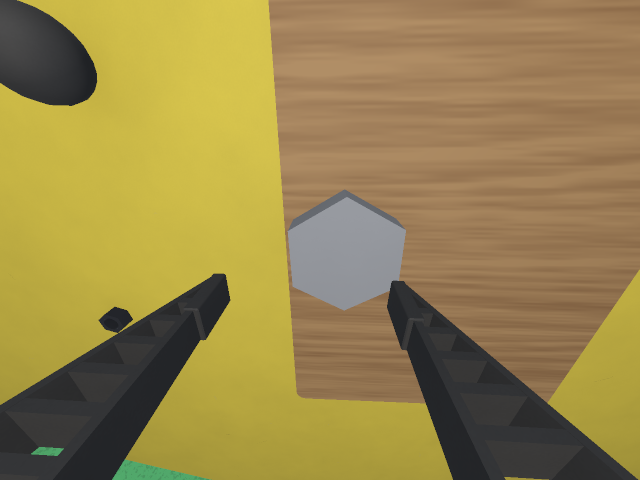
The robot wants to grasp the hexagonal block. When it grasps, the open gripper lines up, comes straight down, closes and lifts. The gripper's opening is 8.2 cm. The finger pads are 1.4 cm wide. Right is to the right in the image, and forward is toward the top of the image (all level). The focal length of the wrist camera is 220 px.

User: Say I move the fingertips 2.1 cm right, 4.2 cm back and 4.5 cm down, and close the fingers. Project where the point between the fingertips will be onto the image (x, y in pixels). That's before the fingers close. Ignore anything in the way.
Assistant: (341, 300)

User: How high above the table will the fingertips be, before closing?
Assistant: 1.4 cm

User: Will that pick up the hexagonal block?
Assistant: No
